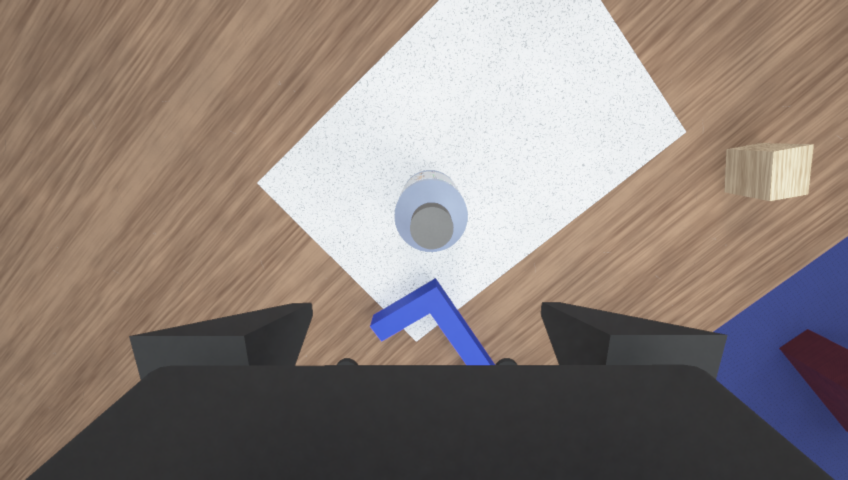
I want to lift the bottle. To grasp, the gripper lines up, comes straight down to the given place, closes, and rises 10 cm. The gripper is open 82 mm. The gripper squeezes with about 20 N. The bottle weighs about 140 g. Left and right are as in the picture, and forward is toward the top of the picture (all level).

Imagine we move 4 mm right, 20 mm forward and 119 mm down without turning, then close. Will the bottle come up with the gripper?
No

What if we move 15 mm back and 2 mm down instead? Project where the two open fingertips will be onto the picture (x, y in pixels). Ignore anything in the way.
(317, 341) and (535, 341)

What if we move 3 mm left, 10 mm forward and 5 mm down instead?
(306, 276) and (531, 275)
